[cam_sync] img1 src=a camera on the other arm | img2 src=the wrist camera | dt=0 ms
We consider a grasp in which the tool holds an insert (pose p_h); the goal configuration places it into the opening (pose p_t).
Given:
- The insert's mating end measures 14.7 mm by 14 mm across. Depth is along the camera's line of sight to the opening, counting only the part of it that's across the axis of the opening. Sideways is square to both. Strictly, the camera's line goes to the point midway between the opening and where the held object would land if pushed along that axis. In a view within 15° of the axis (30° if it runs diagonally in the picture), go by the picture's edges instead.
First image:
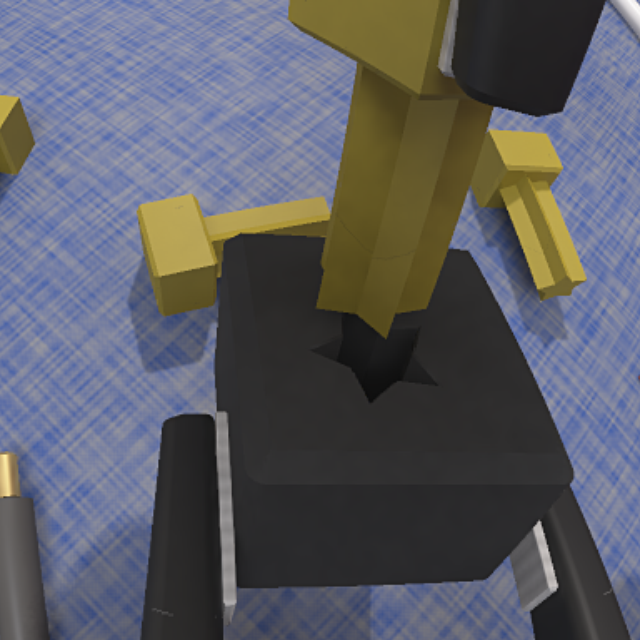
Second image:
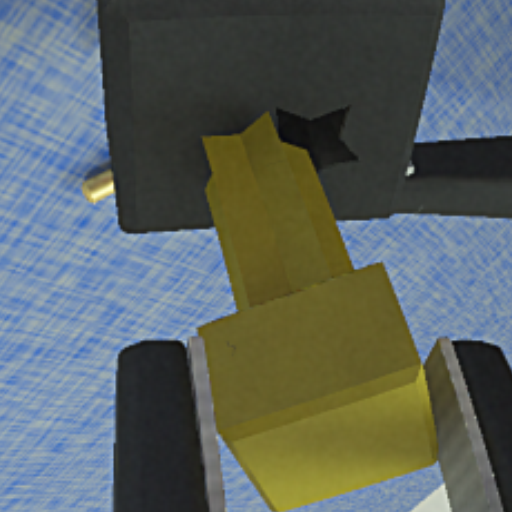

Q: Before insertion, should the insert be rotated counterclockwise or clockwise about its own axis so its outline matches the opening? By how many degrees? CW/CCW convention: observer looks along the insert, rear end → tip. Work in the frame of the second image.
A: clockwise, 23 deg
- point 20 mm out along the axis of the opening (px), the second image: [347, 255]
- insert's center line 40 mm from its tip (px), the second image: [330, 413]
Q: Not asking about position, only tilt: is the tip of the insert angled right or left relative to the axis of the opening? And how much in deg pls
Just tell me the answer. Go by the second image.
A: left, 1 deg
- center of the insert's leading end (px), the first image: [367, 295]
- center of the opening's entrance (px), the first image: [377, 351]
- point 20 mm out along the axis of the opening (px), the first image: [422, 204]
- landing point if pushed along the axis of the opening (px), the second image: [247, 149]
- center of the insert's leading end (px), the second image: [250, 157]
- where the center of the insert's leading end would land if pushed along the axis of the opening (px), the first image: [364, 305]
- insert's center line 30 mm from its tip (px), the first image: [424, 66]
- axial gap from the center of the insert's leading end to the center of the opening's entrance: 0.17 cm
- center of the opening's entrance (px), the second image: [307, 147]
